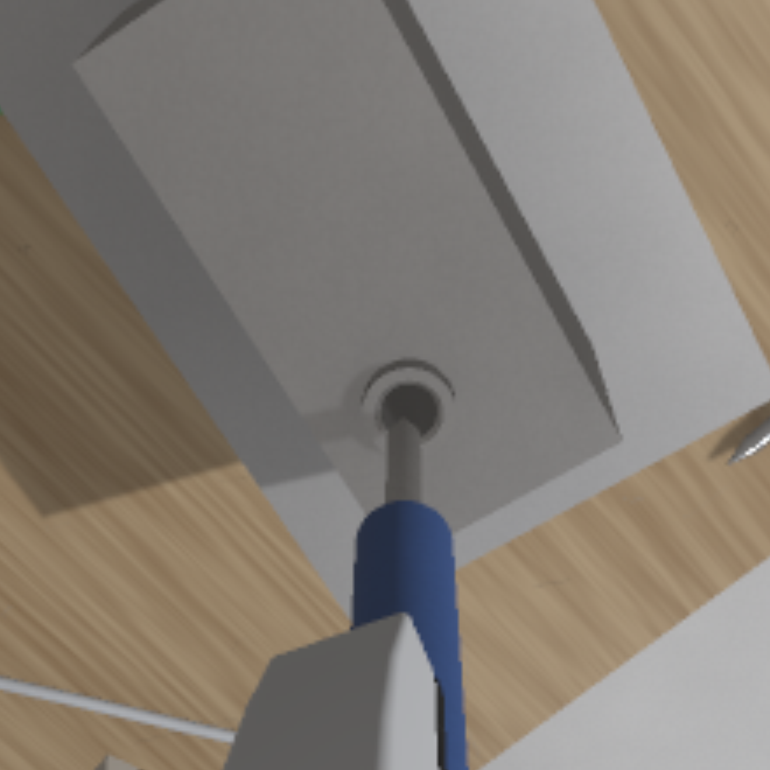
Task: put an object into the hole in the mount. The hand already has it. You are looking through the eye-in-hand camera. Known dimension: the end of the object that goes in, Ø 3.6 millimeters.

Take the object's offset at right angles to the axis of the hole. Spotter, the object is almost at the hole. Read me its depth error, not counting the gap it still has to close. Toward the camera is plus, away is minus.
-0.6 mm

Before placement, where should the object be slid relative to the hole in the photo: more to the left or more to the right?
It should be slid more to the right.

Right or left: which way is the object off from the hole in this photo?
It's off to the left.
